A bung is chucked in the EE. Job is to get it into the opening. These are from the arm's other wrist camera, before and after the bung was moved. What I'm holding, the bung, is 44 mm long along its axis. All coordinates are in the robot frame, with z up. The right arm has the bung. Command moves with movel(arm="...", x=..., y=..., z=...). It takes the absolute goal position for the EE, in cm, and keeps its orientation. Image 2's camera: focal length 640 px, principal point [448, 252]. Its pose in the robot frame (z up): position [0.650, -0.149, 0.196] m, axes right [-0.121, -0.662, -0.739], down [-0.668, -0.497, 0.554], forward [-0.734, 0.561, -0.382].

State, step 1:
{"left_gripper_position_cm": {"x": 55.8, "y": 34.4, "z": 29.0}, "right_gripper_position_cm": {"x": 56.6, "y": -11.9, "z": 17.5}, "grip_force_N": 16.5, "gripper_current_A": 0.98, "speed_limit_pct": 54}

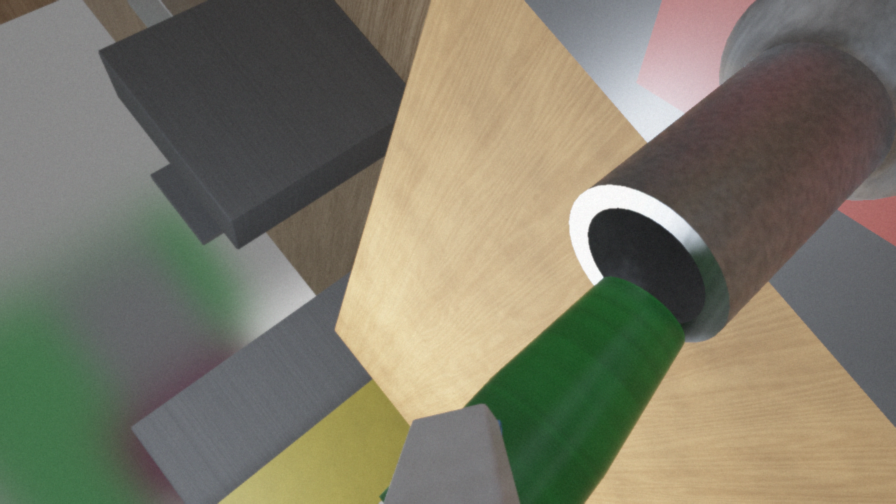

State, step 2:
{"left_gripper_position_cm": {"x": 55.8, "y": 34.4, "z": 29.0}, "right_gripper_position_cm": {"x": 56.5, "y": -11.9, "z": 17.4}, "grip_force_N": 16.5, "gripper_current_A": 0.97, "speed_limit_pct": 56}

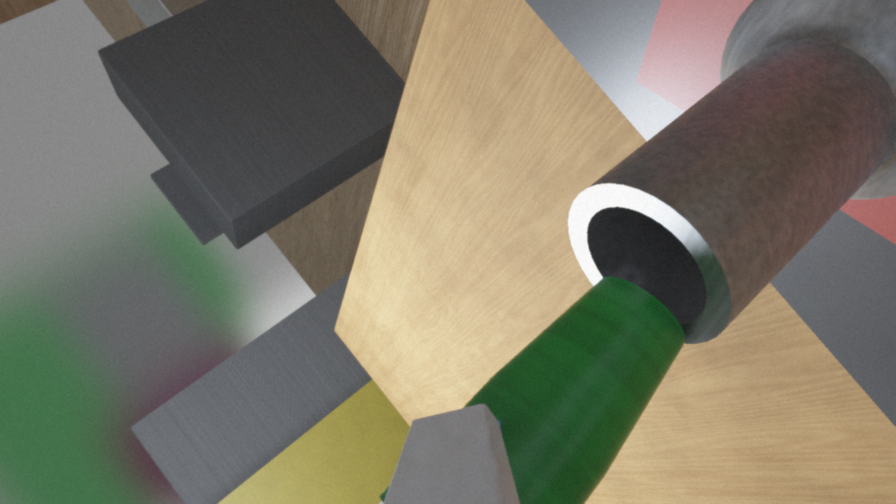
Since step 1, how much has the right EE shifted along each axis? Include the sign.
{"x": -0.1, "y": 0.0, "z": -0.1}
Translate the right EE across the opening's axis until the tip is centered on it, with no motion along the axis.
movel(arm="right", x=57.3, y=-11.7, z=17.4)
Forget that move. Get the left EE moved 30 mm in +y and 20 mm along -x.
movel(arm="left", x=53.8, y=37.4, z=29.0)
